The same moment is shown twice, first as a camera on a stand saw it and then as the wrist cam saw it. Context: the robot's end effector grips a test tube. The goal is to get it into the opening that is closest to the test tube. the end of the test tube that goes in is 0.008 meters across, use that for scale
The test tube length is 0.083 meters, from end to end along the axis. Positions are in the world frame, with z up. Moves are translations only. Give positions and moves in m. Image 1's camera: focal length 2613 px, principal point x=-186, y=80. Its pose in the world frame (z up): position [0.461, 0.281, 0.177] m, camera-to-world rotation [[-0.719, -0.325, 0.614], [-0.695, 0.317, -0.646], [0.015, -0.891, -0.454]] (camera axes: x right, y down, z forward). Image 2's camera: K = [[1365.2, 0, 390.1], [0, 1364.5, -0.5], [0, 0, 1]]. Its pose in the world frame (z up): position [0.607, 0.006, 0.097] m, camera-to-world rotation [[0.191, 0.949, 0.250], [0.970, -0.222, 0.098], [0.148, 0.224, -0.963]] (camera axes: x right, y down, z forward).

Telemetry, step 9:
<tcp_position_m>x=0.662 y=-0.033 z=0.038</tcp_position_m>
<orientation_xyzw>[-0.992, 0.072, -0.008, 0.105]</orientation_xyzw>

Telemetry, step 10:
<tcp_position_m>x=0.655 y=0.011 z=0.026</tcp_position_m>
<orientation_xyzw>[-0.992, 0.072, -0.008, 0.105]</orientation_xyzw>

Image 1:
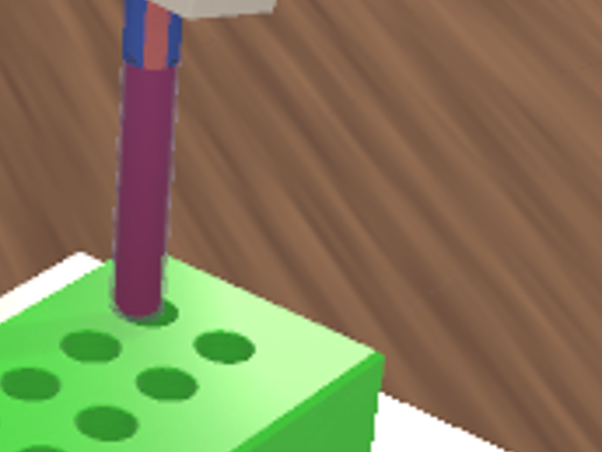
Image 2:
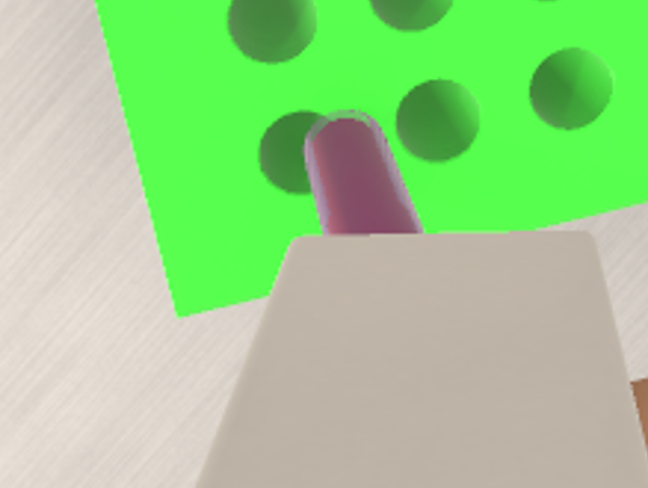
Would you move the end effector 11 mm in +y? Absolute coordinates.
x=0.655 y=0.022 z=0.026
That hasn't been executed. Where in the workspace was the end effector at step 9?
x=0.662 y=-0.033 z=0.038
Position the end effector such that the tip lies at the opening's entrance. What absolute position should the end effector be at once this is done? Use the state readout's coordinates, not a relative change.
x=0.656 y=0.007 z=0.024
